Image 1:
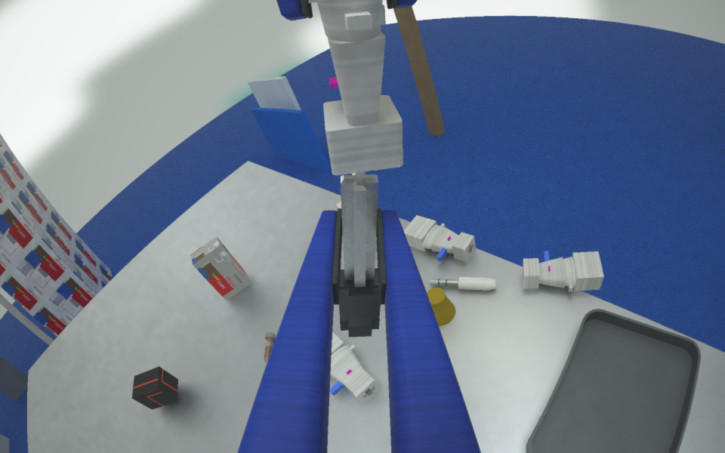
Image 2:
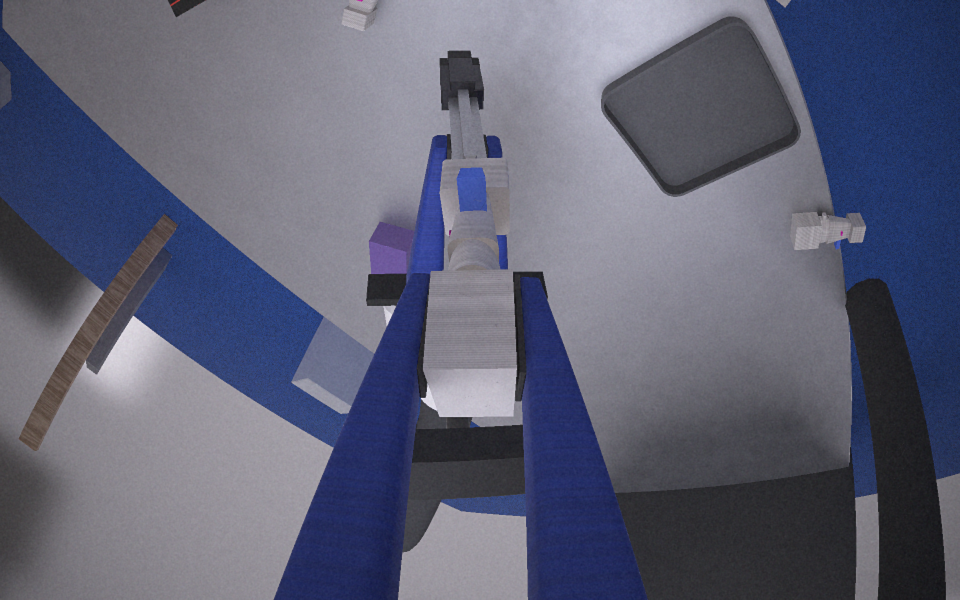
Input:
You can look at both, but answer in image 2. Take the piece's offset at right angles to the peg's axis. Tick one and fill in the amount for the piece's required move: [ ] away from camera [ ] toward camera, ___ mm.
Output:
Away from camera, 1 mm
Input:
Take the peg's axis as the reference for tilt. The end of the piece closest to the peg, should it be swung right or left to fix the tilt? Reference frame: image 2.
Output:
It should be swung left.
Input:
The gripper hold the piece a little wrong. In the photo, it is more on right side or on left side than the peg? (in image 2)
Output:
Right side
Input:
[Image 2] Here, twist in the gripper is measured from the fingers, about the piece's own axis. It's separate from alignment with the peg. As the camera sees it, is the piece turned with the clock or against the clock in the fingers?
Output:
against
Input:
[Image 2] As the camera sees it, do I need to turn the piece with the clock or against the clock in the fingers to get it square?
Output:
with
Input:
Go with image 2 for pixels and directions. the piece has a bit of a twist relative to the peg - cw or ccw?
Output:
ccw
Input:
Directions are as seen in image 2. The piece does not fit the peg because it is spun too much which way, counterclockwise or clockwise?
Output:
counterclockwise
